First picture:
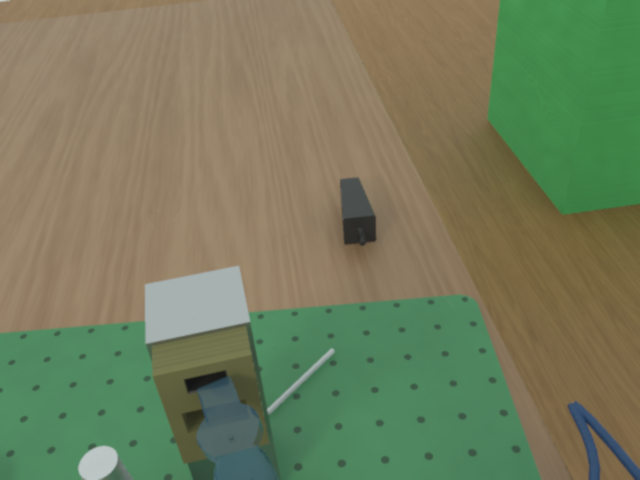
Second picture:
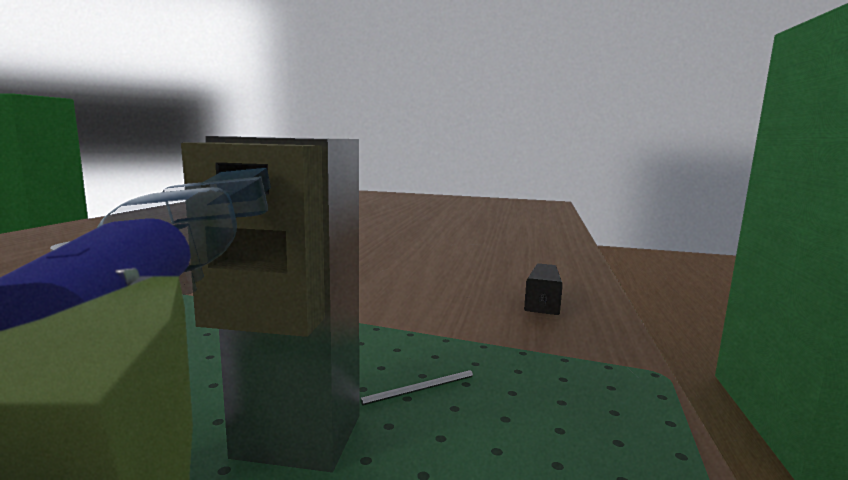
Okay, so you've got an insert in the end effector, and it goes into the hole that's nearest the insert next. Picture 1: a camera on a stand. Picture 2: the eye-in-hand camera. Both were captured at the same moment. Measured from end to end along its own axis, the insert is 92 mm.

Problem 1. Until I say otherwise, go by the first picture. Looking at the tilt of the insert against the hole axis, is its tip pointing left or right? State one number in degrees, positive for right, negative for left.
-9

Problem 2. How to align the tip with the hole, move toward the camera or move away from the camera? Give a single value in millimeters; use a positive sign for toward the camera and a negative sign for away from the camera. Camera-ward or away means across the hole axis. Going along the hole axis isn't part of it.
-0.4

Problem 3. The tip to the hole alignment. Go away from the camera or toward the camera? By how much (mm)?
0.4 mm away

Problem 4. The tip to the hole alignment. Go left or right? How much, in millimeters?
3.4 mm left

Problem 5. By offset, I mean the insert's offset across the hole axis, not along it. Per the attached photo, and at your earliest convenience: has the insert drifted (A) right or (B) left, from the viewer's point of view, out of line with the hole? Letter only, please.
A

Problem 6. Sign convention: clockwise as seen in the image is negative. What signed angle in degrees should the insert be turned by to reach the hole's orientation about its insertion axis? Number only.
-6

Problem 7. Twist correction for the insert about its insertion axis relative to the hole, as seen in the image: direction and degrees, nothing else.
clockwise 6°

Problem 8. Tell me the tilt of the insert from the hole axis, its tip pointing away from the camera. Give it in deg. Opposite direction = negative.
-7

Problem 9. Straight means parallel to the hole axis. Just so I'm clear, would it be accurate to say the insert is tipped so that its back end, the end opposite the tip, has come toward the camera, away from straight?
No

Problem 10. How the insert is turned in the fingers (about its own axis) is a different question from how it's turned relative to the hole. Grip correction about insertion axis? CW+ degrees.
+6°
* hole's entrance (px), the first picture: x=206, y=382
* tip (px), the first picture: x=215, y=385
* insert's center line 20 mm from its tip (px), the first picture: x=227, y=424
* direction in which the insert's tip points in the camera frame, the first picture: [-0.37, -0.66, 0.66]
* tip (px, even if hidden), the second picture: x=246, y=179
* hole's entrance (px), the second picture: x=242, y=178
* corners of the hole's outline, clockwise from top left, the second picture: x=217, y=164, x=266, y=166, x=267, y=192, x=218, y=190
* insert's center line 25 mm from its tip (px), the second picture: x=216, y=200
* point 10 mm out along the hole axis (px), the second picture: x=226, y=181
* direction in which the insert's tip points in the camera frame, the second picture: [0.00, -0.35, 0.94]
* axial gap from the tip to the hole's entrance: 3.2 mm
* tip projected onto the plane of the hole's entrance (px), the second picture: x=251, y=178
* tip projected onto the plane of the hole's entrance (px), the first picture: x=214, y=380

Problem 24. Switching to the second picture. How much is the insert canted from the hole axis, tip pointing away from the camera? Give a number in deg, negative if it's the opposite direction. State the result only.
7

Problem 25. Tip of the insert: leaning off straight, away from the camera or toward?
Away

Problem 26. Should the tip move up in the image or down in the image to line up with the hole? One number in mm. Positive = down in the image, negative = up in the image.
-0.6
